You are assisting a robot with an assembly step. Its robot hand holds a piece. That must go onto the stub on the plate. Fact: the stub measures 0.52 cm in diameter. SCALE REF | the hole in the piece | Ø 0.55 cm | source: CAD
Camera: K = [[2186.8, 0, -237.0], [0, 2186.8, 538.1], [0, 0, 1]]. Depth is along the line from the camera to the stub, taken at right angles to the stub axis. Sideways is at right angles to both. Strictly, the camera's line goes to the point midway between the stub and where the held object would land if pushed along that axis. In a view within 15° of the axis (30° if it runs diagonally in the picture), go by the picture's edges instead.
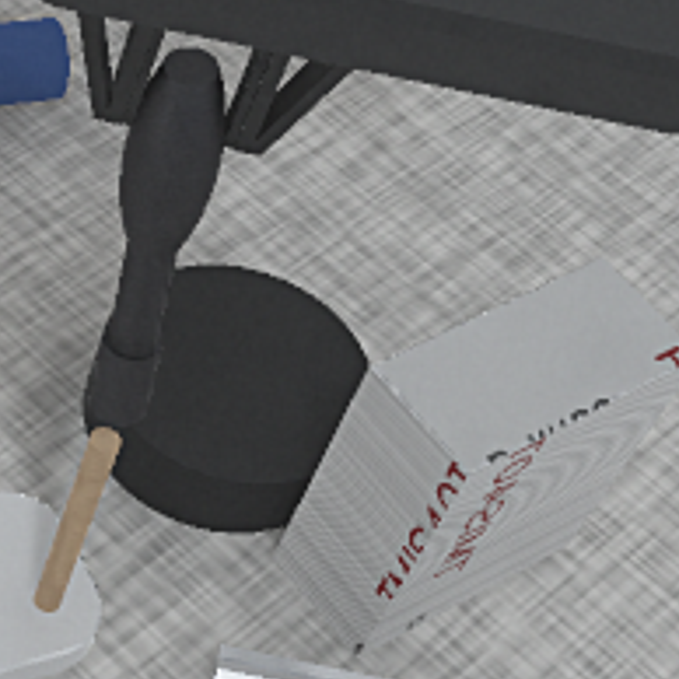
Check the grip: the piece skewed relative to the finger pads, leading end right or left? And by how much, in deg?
6° right
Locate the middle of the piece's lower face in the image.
[118, 404]
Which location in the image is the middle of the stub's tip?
[105, 440]
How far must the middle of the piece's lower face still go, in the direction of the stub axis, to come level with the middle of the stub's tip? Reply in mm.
11.3 mm
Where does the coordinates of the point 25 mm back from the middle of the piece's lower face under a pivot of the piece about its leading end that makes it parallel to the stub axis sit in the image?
[153, 306]
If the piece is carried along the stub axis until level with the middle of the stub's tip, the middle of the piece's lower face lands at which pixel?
[103, 445]
